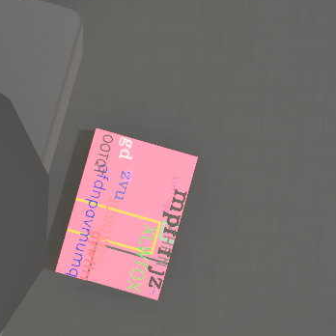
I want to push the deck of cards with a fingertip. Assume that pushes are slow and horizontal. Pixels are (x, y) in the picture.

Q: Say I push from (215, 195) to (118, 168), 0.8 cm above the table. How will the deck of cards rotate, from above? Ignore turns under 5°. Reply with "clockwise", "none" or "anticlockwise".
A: anticlockwise
